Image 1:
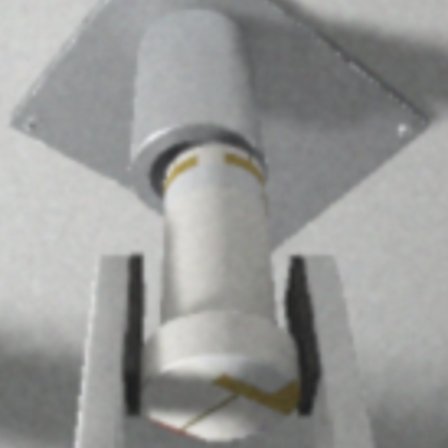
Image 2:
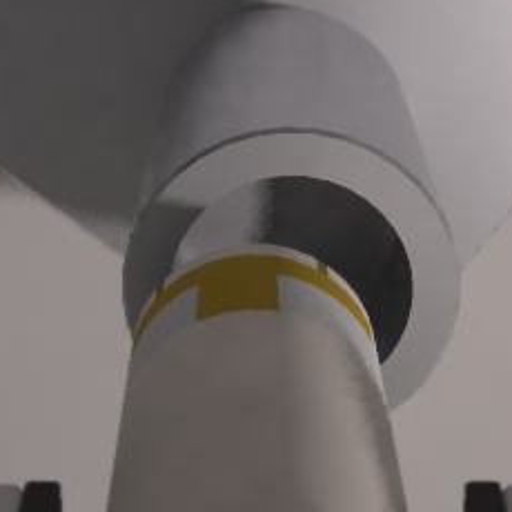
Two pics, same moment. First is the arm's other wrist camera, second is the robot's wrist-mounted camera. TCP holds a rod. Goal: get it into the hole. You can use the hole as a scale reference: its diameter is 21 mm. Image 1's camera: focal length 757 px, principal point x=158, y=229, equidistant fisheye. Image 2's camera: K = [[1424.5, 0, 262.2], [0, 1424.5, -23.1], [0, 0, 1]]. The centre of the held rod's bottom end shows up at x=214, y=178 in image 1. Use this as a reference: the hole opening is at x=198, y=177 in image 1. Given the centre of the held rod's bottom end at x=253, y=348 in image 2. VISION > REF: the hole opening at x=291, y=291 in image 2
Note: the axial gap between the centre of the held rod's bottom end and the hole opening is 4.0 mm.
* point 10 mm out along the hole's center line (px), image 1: x=199, y=210
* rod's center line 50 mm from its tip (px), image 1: x=219, y=385
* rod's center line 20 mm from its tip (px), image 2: x=256, y=484
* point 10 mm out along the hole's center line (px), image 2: x=293, y=344
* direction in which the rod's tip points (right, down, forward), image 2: [-0.02, -0.22, 0.98]
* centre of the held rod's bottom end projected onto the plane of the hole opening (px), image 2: x=253, y=327
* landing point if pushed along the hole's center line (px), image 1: x=214, y=165

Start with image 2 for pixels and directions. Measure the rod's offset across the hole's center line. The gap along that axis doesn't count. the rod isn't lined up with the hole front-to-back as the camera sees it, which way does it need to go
forward, toward the camera

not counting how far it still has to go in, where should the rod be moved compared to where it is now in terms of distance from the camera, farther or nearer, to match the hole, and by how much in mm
nearer, 3 mm

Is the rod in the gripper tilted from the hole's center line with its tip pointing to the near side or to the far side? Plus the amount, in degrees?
near side, 1°

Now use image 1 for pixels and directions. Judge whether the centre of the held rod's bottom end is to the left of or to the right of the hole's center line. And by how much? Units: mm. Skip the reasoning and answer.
right, 3 mm
